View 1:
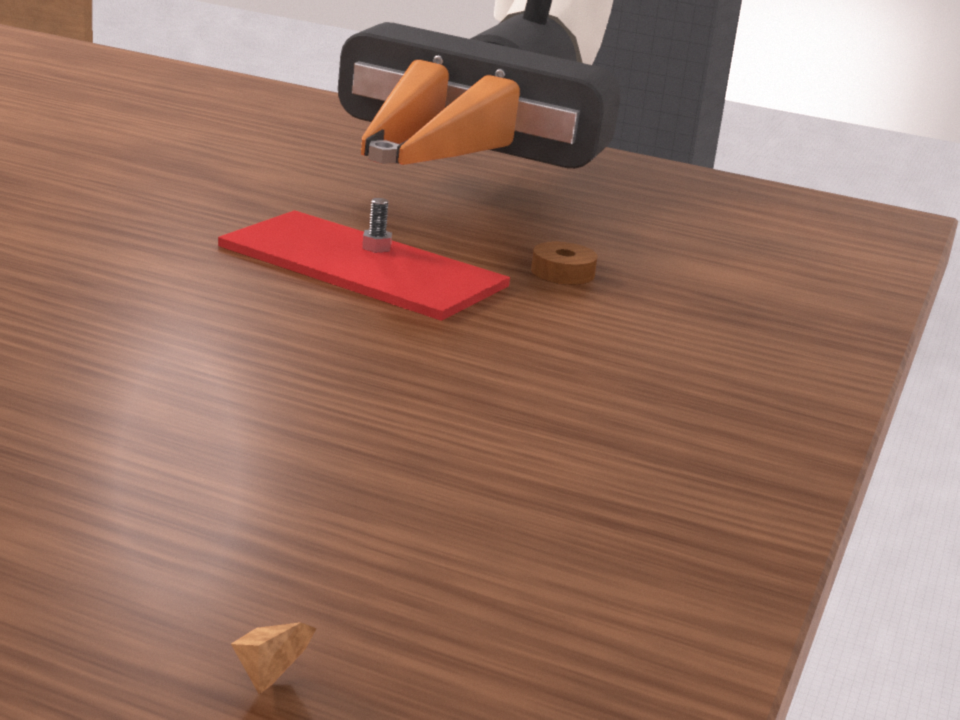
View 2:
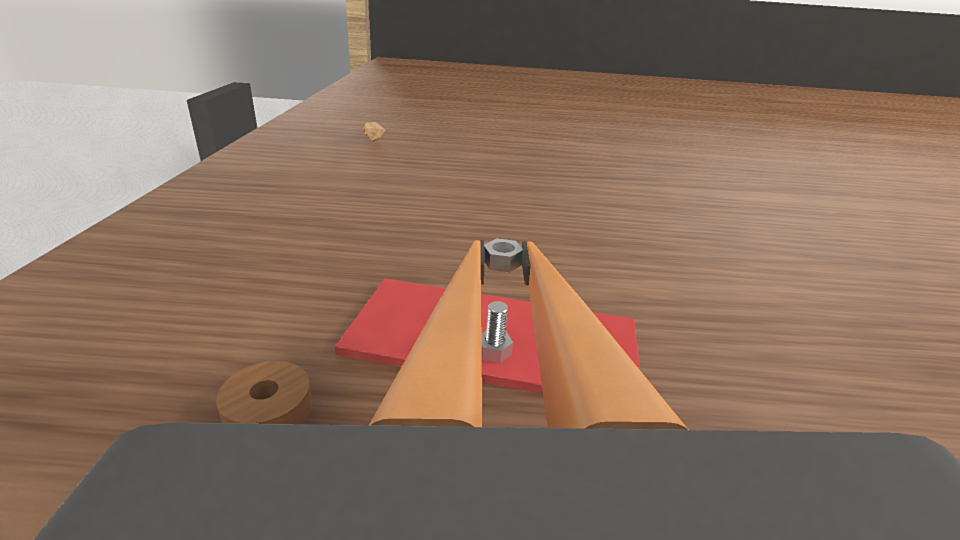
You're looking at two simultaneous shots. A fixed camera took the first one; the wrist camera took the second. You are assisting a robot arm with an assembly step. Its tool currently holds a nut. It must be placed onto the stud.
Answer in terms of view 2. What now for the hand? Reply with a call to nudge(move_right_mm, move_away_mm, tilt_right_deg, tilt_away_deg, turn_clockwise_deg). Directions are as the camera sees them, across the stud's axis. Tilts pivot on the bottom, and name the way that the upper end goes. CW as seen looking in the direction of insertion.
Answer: nudge(0.0, -0.1, 2, 0, 0)
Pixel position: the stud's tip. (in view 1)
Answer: (380, 200)
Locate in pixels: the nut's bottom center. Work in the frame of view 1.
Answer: (382, 159)
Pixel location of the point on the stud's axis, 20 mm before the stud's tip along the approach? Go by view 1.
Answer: (383, 158)
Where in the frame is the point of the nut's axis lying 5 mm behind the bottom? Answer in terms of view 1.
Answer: (383, 148)
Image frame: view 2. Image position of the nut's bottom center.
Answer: (502, 263)
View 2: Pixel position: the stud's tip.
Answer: (498, 306)
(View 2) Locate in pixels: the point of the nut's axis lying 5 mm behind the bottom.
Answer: (503, 251)
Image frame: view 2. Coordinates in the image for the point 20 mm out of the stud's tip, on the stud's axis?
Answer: (502, 262)
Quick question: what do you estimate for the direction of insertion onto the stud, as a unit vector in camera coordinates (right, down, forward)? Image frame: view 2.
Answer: [-0.06, 0.86, 0.51]
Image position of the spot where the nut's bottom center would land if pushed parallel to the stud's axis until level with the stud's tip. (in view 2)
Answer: (498, 306)
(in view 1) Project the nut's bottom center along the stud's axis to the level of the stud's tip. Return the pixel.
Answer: (379, 200)
